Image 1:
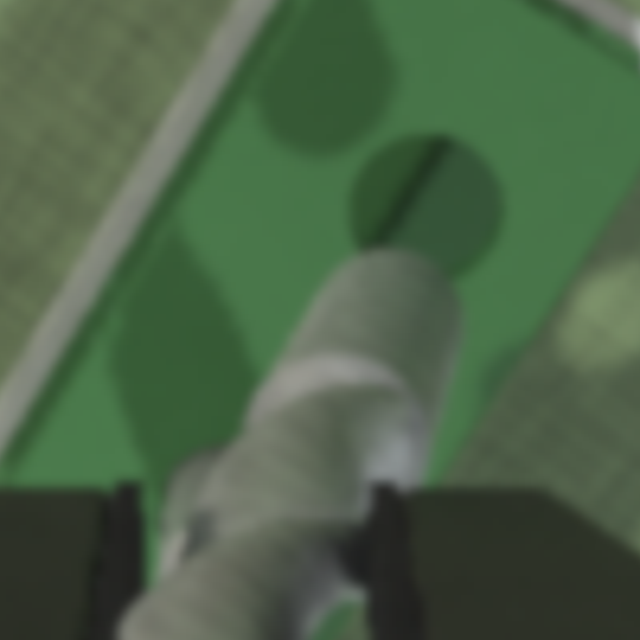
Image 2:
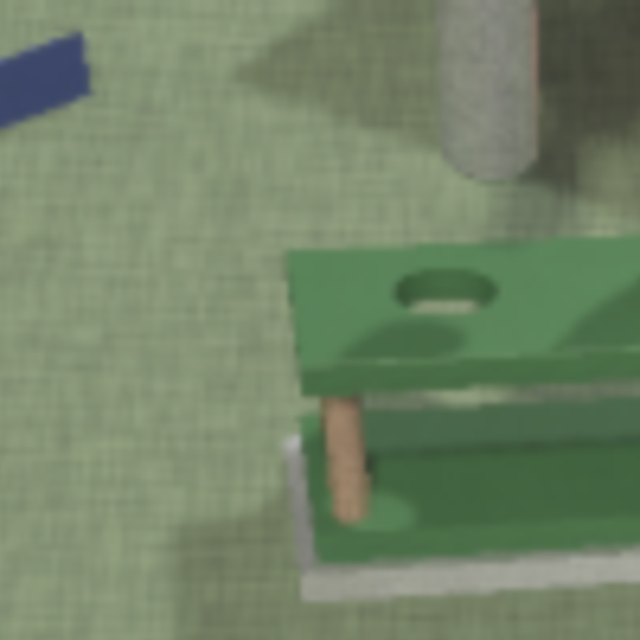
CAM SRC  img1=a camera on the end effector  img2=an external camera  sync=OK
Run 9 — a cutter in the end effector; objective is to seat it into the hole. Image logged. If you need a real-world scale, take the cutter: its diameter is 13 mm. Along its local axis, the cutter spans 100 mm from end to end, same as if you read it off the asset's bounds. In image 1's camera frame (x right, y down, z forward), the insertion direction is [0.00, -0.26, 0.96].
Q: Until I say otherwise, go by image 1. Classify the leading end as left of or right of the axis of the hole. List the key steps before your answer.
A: Leading end at x=390, y=320, hole at x=425, y=210
Gap along the axis ≈ 18.6 mm
Pushed straight in, it lands at x=380, y=267
Its miss has a component of 44.5 px left
Scale that way ≈ 10.76 px/mm
Offset = 44.5 / 10.76 = 4.1 mm
Answer: Left

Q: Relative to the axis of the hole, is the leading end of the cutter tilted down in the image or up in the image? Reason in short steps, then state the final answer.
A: Leading end at x=390, y=320
50 mm back along its center line: x=326, y=468
If it were straight, that would be at x=429, y=516
The difference has a component of 45.1 px up in the image
At about 14.15 px/mm, that's 45.1 / 14.15 = 3.2 mm
Its tail end leans asin(3.2 / 50) = 4° that way, so its leading end points down in the image
Answer: Down

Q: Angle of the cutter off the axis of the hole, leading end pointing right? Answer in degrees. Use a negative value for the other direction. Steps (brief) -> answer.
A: Leading end at x=390, y=320
50 mm back along its center line: x=326, y=468
If it were straight, that would be at x=429, y=516
The difference has a component of 103.2 px left
At about 14.94 px/mm, that's 103.2 / 14.94 = 6.9 mm
Its tail end leans asin(6.9 / 50) = 8° that way, so its leading end points right
Answer: 8

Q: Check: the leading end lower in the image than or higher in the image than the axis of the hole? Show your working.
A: Leading end at x=390, y=320, hole at x=425, y=210
Gap along the axis ≈ 18.6 mm
Pushed straight in, it lands at x=380, y=267
Its miss has a component of 57.4 px down in the image
Scale that way ≈ 10.47 px/mm
Offset = 57.4 / 10.47 = 5.5 mm
Answer: Lower
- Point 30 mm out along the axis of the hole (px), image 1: x=449, y=292
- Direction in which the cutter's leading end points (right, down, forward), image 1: [0.14, -0.20, 0.97]
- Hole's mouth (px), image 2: x=445, y=291
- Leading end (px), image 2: x=488, y=160
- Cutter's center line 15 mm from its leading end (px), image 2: x=487, y=58
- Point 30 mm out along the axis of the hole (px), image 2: x=432, y=76
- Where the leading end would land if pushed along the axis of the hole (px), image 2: x=495, y=291
